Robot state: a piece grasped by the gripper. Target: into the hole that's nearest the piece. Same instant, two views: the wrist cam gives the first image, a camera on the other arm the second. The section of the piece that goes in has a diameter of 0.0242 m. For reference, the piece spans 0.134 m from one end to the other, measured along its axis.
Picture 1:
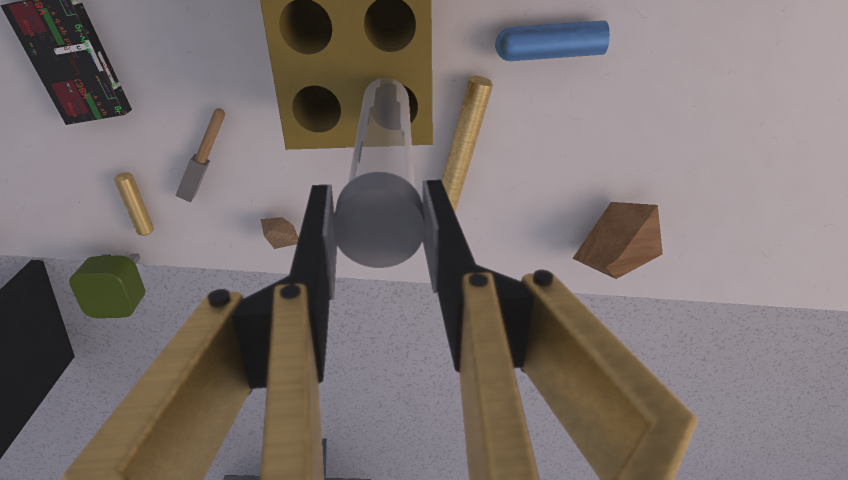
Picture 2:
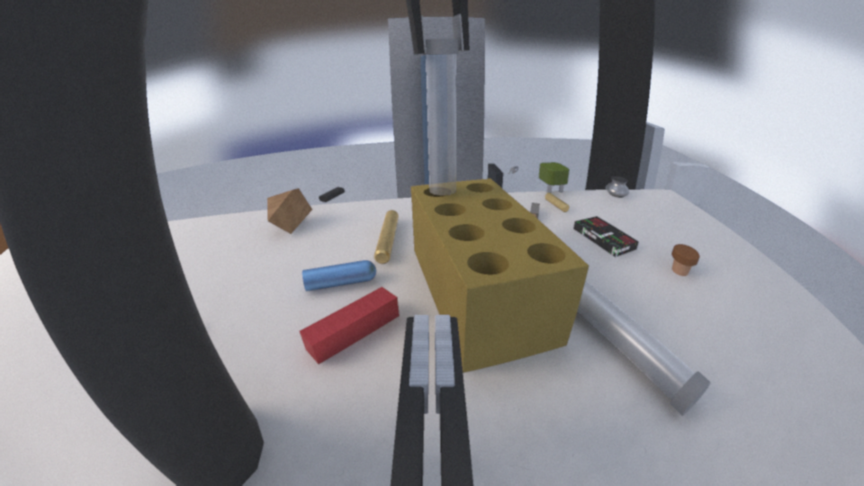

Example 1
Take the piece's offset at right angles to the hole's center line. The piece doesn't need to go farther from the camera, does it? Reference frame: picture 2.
Yes, it does.
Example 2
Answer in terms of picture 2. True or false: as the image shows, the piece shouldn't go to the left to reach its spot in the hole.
False
